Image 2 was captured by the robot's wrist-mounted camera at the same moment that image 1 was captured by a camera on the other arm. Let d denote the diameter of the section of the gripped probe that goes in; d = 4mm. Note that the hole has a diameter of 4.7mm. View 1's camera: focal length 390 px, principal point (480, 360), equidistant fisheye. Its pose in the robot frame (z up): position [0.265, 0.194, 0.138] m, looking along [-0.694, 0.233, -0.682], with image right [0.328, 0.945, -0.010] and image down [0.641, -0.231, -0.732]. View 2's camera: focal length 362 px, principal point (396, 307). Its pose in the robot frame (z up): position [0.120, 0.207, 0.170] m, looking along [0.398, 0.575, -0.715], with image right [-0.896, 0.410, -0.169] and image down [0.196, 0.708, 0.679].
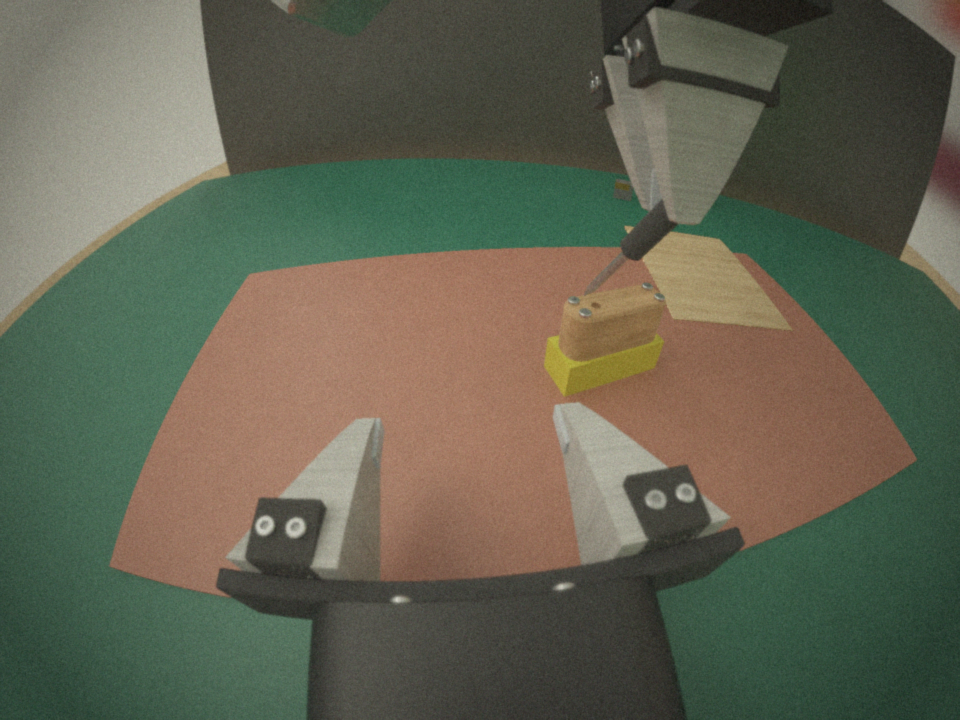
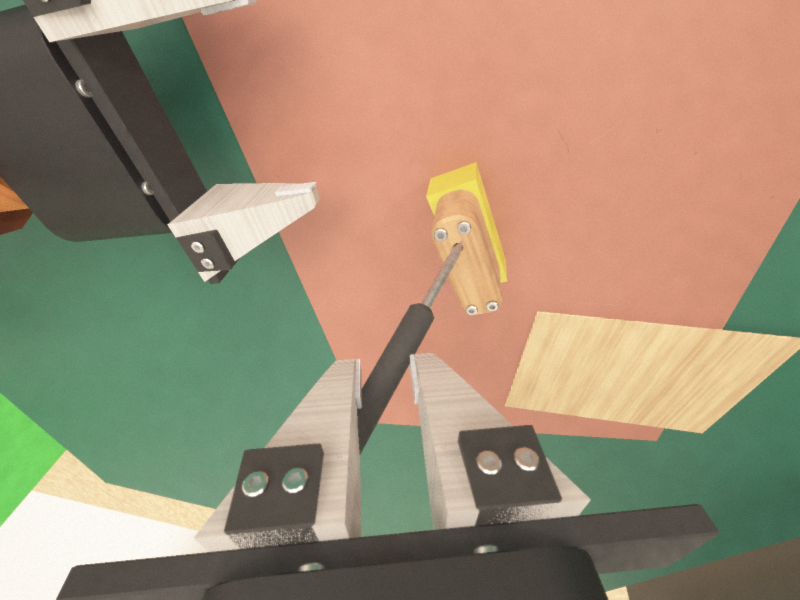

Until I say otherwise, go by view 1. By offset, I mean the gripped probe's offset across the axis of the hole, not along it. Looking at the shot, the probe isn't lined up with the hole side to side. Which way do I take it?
Right

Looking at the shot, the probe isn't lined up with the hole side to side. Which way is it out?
Left

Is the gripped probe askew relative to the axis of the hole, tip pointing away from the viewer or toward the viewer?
away

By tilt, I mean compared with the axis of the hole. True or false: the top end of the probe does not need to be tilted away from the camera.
False

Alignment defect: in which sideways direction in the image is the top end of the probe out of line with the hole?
Right

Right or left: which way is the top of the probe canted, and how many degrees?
Right, 26.0 degrees
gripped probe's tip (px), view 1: (584, 295)
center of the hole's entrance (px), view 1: (596, 305)
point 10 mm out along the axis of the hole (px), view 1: (599, 286)
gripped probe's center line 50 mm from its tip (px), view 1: (656, 224)
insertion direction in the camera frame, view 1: [0.01, 0.73, 0.68]
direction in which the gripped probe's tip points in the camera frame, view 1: [-0.33, 0.38, 0.87]
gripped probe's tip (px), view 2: (461, 241)
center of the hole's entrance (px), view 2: (457, 247)
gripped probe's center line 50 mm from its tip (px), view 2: (401, 349)
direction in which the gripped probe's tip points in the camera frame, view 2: [0.48, -0.81, 0.32]
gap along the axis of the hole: 4 mm
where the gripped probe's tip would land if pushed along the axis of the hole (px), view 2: (462, 235)
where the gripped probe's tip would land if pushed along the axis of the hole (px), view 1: (582, 303)

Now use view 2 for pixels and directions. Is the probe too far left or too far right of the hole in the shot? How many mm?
Right, 1 mm

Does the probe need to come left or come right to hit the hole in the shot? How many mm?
Left, 1 mm
